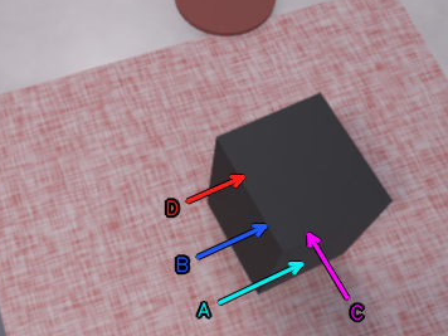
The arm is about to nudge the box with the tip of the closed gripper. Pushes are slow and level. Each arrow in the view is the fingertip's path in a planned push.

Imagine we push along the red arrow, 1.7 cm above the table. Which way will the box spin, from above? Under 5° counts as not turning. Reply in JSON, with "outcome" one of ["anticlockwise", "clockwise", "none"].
{"outcome": "clockwise"}
